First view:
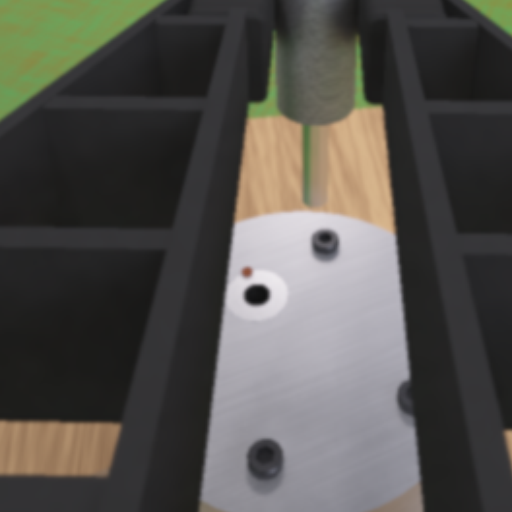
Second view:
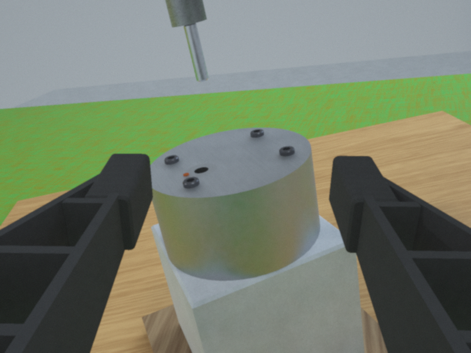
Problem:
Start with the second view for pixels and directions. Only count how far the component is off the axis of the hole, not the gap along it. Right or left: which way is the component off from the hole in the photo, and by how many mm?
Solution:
Right, 6.6 mm
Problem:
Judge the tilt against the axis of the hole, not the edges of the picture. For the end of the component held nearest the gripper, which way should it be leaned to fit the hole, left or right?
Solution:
right
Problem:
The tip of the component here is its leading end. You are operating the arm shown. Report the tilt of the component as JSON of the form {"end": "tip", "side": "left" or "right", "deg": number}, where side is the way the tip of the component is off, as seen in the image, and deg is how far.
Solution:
{"end": "tip", "side": "right", "deg": 2}
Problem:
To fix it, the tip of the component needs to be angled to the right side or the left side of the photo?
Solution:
It needs to be angled to the left side.
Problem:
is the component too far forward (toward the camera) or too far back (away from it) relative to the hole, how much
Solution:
too far back, 9.3 mm
